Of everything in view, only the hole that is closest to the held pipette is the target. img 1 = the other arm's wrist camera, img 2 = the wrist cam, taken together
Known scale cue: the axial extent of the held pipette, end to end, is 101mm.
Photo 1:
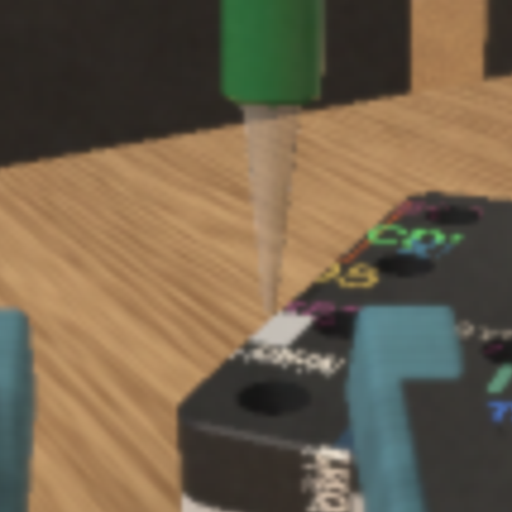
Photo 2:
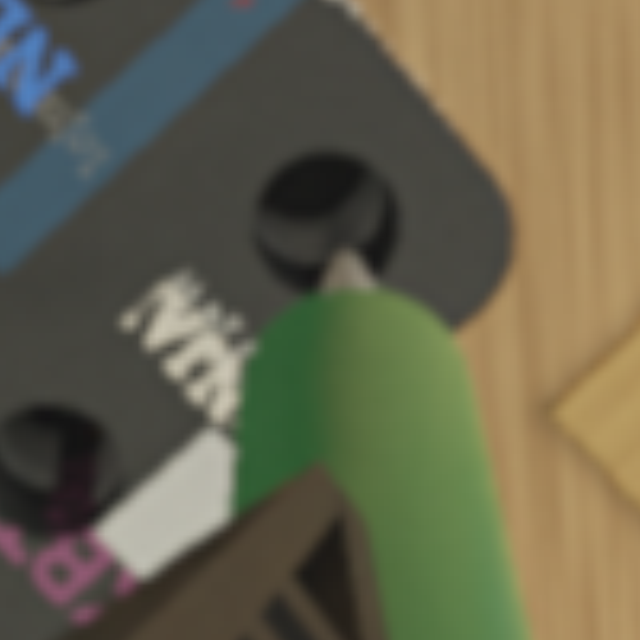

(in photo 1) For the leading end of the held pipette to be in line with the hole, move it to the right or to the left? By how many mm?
0.4 mm right
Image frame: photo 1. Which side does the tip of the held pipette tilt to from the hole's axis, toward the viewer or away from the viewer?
toward
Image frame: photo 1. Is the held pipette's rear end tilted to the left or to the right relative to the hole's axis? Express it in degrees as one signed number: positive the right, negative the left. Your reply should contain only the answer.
2
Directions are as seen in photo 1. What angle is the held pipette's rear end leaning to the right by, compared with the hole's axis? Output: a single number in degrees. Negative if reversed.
2
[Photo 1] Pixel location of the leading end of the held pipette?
[269, 312]
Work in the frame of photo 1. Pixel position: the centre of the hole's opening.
[274, 397]
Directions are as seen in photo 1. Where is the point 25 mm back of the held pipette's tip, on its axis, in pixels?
[271, 173]
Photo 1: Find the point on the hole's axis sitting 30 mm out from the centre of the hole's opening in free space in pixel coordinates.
[269, 241]
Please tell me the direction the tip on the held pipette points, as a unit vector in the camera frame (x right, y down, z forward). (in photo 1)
[0.01, 0.94, 0.33]
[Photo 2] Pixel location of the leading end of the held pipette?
[345, 264]
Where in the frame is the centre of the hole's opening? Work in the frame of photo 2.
[327, 225]
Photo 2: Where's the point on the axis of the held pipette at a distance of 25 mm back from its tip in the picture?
[351, 347]
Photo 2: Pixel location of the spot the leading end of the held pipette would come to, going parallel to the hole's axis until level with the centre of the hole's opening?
[331, 225]
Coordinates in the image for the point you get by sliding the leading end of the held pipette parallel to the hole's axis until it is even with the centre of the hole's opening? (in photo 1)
[271, 398]
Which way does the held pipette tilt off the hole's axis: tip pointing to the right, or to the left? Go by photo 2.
right
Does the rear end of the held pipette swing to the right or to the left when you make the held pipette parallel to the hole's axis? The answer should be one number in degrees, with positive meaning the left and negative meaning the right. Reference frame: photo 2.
-3
